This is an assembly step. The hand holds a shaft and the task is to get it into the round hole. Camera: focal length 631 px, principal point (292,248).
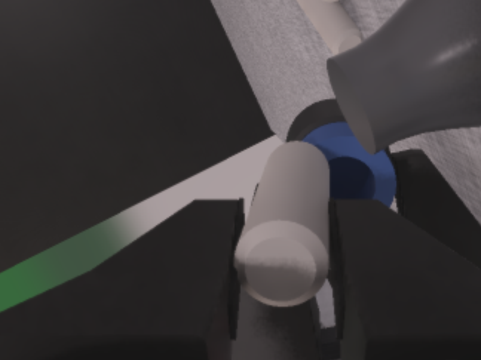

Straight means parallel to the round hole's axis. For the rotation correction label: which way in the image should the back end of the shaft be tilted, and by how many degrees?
Right, 3.6°
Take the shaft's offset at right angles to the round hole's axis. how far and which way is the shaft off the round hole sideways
10.3 mm left
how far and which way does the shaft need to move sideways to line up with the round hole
10.3 mm right
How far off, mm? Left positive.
10.3 mm
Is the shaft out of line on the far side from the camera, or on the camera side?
On the camera side, 6.4 mm.
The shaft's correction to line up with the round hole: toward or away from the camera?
Away
